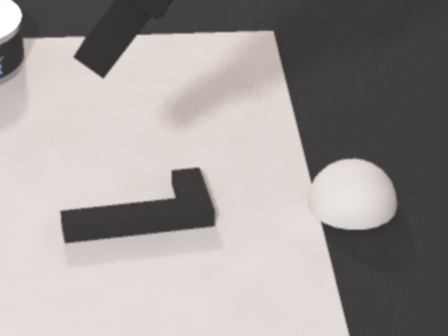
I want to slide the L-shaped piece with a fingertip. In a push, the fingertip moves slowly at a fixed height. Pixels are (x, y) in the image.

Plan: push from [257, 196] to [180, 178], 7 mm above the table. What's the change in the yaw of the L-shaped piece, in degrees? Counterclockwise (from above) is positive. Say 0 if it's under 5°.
23
